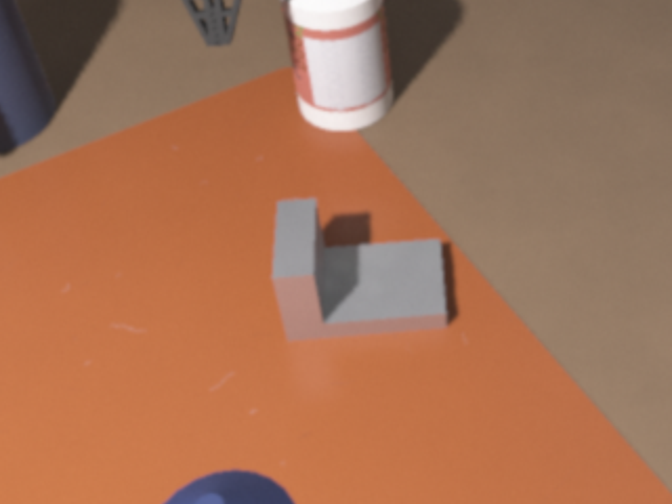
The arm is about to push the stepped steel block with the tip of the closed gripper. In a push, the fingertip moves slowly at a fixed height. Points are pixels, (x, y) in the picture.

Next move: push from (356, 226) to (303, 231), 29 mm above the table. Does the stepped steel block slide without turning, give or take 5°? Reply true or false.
false
